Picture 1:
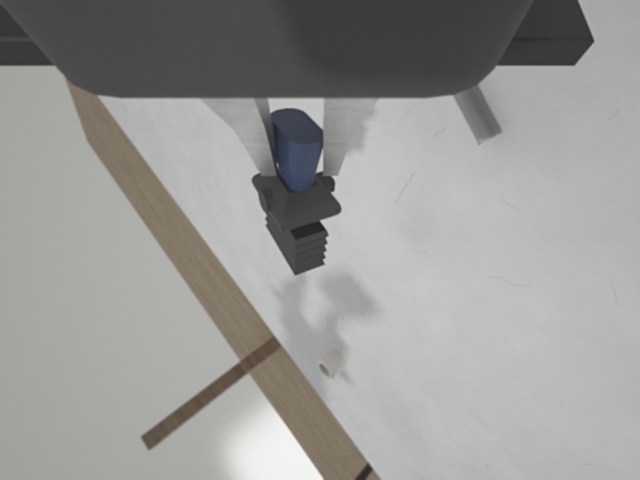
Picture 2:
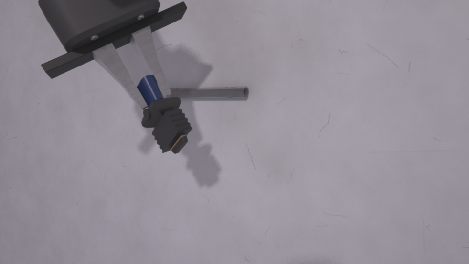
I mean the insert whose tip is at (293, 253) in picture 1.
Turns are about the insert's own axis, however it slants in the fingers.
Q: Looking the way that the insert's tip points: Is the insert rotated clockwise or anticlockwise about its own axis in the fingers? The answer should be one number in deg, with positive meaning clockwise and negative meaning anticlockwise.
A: -27.9
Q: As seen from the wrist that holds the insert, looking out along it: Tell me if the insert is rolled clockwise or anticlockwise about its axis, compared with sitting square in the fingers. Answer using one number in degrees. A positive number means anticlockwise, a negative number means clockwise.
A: +27.9
